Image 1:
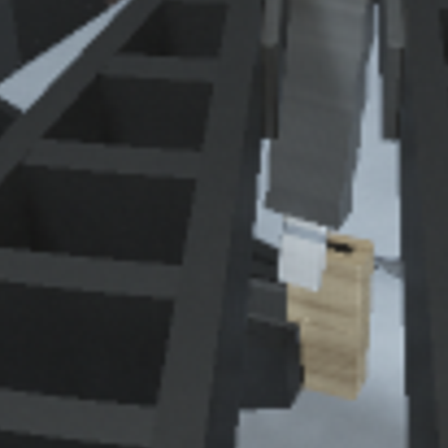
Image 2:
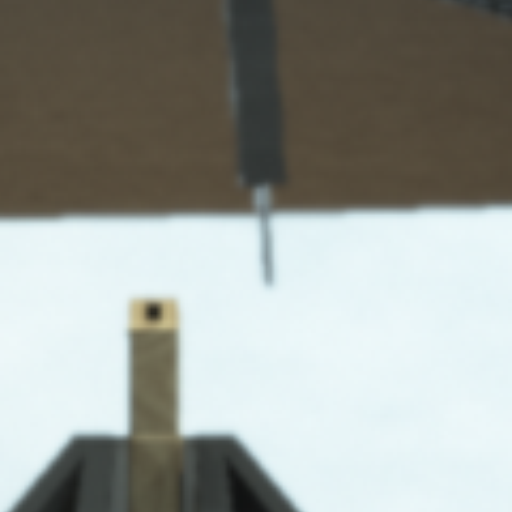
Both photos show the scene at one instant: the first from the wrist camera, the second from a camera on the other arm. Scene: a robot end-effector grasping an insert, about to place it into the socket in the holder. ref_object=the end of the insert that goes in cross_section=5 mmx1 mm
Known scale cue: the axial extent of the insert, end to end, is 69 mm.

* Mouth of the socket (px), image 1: (331, 245)
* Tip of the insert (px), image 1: (298, 283)
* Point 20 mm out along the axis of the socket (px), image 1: (335, 109)
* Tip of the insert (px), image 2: (268, 281)
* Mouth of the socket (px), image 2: (154, 312)
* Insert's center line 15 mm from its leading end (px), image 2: (257, 128)
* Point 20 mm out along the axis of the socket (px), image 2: (153, 109)
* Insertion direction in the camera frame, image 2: [0.01, 0.98, 0.20]
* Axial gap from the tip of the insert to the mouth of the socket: 3 mm
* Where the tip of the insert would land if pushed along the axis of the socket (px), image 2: (268, 311)
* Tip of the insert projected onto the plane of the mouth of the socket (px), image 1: (298, 302)
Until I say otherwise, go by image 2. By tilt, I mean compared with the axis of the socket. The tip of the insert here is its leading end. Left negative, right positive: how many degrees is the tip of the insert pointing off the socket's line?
5°
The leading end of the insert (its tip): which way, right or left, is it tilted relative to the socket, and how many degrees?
Right, 5°
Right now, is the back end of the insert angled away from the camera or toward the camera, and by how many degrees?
Away from the camera, 3 degrees
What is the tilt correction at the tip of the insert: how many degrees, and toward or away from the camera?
3° away from the camera
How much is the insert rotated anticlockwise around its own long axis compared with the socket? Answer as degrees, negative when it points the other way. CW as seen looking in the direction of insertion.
-1
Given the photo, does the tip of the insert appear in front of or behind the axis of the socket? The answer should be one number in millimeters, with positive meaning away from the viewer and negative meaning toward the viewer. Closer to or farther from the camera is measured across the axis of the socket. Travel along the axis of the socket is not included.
+1
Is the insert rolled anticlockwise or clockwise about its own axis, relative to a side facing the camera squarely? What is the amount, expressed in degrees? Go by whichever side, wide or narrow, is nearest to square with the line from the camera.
Unclear from this view: somewhere between 14° clockwise and 25° anticlockwise. A closer look or another angle would help.
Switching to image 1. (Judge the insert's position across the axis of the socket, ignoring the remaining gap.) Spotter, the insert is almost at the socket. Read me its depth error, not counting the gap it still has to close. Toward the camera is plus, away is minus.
+11 mm
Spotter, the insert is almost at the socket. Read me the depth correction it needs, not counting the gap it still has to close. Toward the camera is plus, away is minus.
-11 mm
